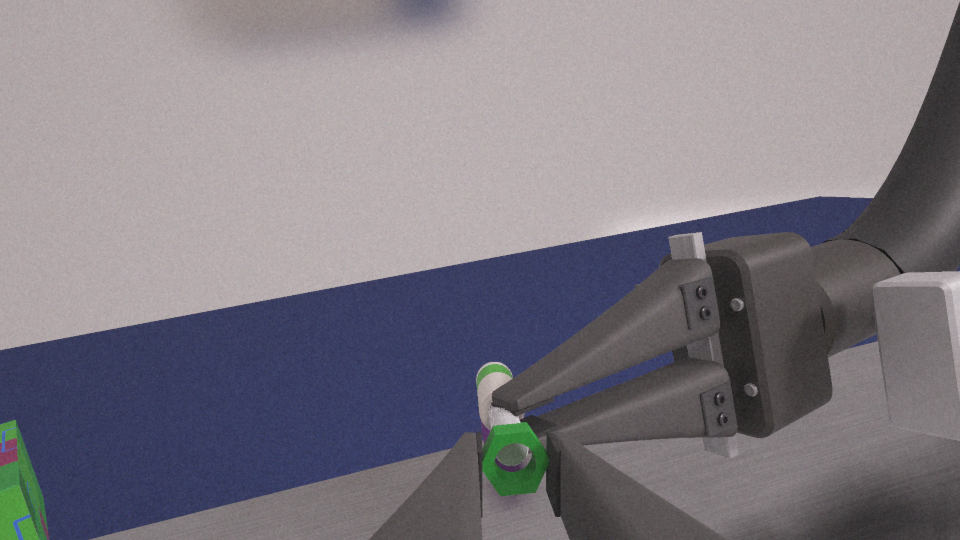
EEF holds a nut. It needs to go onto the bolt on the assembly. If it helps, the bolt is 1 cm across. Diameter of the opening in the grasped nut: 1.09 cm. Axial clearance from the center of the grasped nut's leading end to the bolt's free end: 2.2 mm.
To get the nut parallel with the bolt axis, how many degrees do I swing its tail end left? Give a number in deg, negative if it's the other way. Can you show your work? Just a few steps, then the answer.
Leading end at [512, 452]
10 mm back along its center line: [515, 466]
If it were straight, that would be at [515, 466]
The difference has a component of 0.2 px right
At about 3.89 px/mm, that's 0.2 / 3.89 = 0.1 mm
Its tail end leans asin(0.1 / 10) = 1° that way, so its leading end points left
Final answer: 1
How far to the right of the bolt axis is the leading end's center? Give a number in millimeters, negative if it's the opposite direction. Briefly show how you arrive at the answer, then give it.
Leading end at [512, 452], bolt at [511, 449]
Gap along the axis ≈ 2.2 mm
Pushed straight on, it lands at [511, 449]
Its miss has a component of 0.1 px right
Scale that way ≈ 3.57 px/mm
Offset = 0.1 / 3.57 = 0.0 mm
Final answer: 0.0
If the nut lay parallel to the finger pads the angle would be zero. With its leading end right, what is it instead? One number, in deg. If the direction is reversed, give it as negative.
0
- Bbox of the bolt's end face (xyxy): [494, 432, 528, 466]
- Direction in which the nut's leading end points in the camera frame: [-0.03, -0.01, 1.00]
